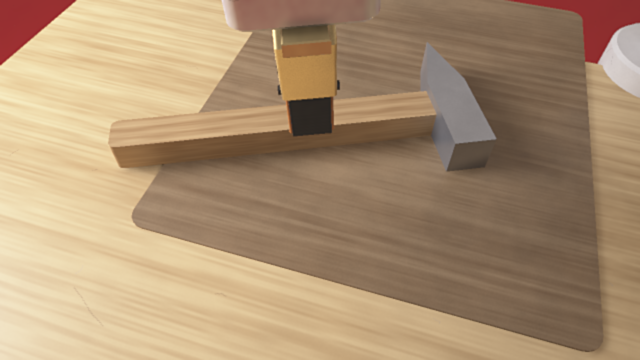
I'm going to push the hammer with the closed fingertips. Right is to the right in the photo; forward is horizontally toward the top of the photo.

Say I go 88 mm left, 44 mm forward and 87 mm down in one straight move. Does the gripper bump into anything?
Yes
